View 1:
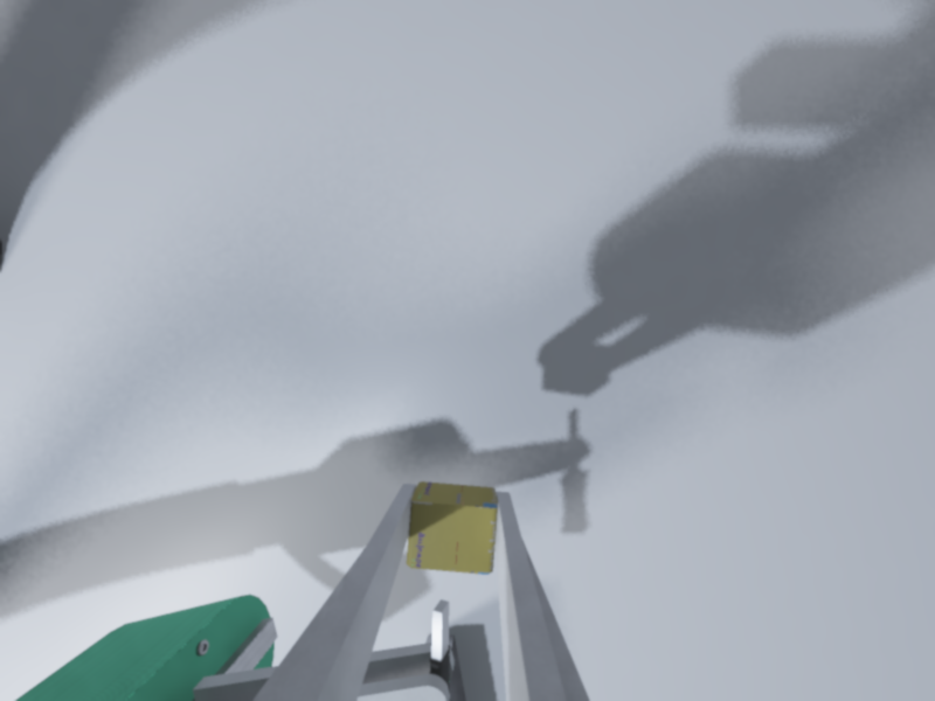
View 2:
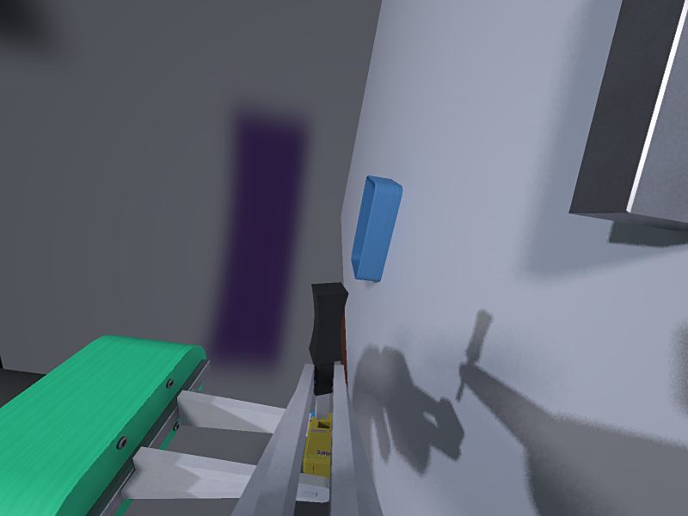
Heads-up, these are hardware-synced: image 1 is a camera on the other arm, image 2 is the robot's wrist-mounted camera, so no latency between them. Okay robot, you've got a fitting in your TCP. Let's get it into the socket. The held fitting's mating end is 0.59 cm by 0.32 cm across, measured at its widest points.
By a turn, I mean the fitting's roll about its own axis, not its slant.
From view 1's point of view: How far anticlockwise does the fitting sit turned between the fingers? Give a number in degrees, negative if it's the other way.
-17
